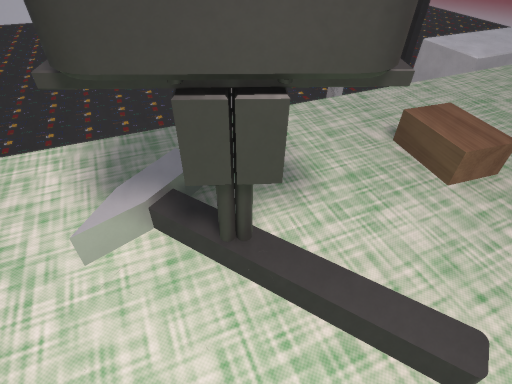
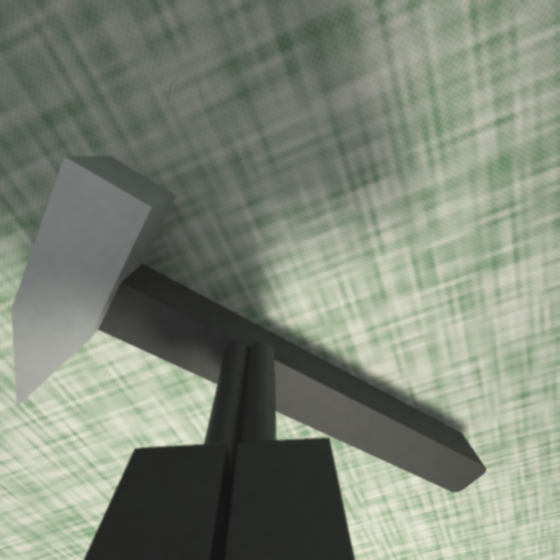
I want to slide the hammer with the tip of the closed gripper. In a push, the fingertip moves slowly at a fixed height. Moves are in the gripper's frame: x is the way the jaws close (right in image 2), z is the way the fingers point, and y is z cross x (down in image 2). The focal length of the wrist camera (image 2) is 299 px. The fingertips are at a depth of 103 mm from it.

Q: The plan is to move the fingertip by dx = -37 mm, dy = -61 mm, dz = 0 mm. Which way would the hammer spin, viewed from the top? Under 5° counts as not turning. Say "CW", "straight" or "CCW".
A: CCW

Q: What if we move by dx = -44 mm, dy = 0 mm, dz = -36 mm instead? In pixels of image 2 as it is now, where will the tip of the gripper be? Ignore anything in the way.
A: [53, 477]

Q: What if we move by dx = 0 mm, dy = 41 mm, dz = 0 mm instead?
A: [258, 448]
